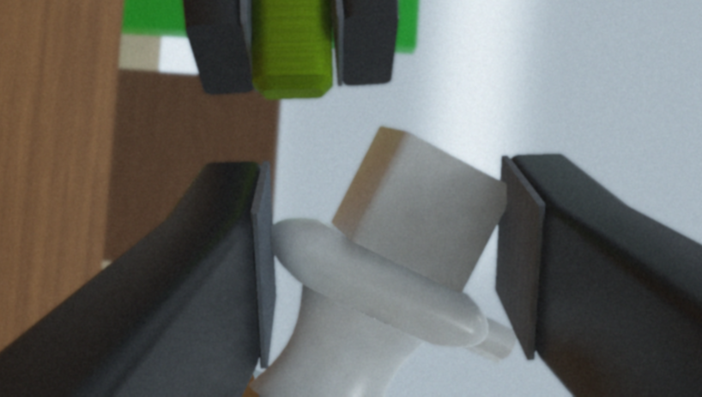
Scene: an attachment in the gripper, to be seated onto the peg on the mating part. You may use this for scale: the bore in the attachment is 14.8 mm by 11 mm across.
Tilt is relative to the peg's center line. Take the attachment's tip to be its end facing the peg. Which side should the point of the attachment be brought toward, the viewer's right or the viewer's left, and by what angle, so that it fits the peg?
The viewer's left, 29°
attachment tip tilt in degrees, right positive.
29
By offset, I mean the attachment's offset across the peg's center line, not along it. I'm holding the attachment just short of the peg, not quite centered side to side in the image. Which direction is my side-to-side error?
Rightward.
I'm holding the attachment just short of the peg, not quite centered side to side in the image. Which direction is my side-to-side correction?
Leftward.
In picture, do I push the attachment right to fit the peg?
No
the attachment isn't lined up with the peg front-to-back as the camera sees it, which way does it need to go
back, away from the camera
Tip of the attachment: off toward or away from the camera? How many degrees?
Toward, 10°
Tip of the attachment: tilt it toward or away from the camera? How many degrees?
Away, 10°
